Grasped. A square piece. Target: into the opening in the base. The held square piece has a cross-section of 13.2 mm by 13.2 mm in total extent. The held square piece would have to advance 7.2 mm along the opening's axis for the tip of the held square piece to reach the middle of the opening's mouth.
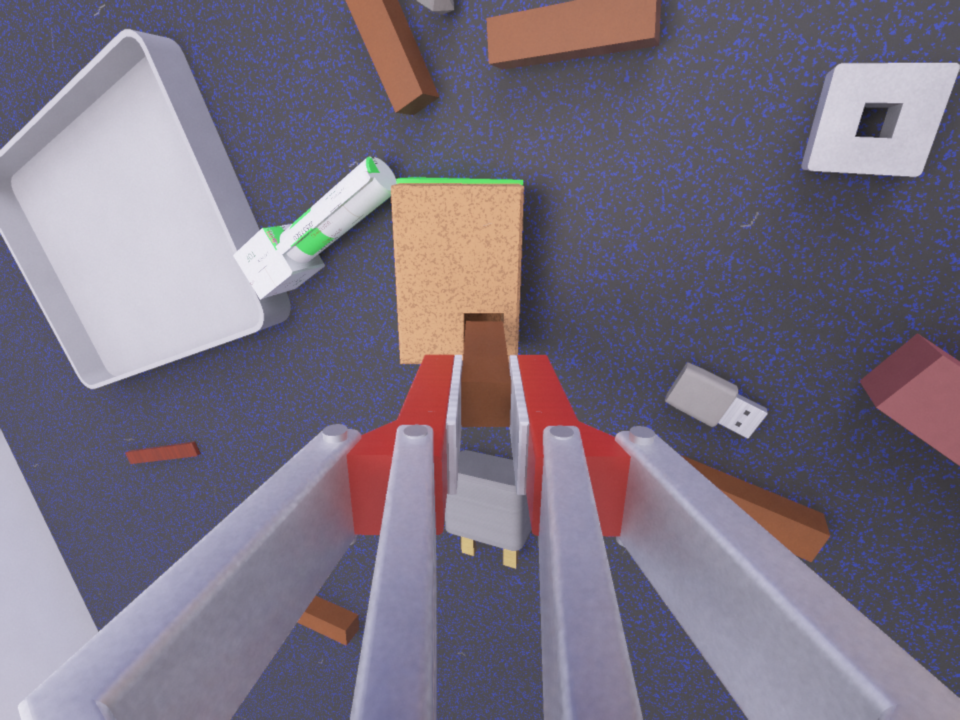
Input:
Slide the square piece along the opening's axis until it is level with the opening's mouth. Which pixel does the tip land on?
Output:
[484, 332]

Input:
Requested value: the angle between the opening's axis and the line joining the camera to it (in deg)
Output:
18°

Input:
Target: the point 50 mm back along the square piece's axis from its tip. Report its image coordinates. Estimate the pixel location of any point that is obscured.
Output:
[485, 400]

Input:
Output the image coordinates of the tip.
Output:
[484, 338]

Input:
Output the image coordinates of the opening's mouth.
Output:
[483, 332]

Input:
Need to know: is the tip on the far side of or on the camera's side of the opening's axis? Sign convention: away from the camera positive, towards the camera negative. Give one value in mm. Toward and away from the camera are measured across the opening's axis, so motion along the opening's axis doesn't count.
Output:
0.0

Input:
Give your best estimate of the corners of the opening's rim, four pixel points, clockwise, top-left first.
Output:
[463, 312], [503, 313], [503, 351], [463, 351]

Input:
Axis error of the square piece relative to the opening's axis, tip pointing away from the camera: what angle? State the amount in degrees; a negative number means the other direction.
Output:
0

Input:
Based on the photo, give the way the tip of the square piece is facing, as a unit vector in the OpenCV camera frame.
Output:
[0.00, -0.37, 0.93]

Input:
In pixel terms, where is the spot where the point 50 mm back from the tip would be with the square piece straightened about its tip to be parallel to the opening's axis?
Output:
[485, 399]
